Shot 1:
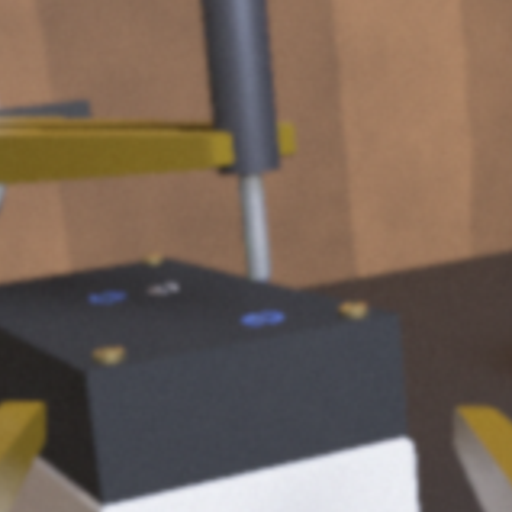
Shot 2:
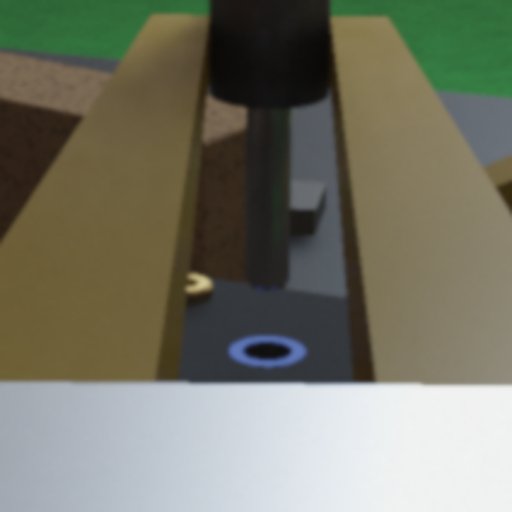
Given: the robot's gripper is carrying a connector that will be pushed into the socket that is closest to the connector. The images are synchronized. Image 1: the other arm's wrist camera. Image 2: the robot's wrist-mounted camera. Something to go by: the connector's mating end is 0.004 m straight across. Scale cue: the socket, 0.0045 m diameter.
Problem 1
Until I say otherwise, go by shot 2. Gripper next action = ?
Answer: It's lined up and straight, so guide it straight in.
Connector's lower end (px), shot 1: (259, 280)
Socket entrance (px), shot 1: (262, 318)
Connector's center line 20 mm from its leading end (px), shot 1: (248, 158)
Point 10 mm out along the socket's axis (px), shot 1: (257, 259)
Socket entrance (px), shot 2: (267, 351)
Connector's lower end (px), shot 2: (266, 285)
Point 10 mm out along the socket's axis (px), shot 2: (268, 247)
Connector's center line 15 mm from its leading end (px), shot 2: (268, 125)
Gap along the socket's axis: 6.4 mm
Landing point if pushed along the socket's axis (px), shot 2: (266, 351)
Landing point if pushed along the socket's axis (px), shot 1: (263, 318)
